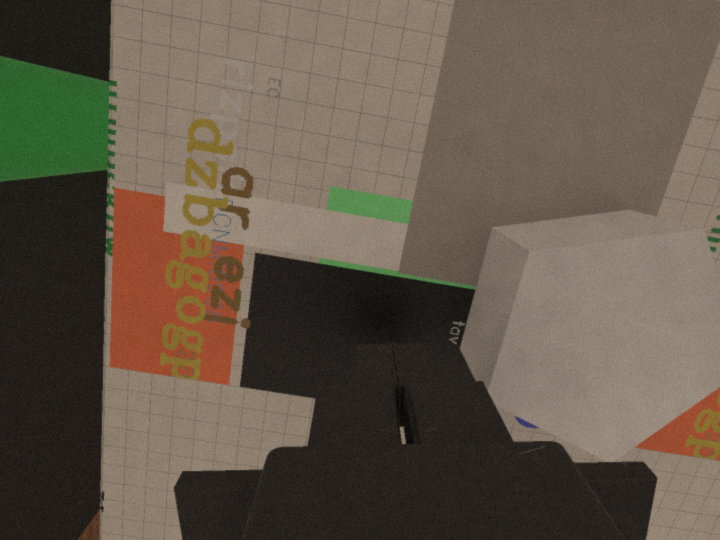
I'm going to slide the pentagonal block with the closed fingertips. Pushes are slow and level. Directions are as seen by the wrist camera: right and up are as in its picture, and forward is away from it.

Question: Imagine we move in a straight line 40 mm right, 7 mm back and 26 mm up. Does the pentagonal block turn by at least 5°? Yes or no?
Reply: Yes
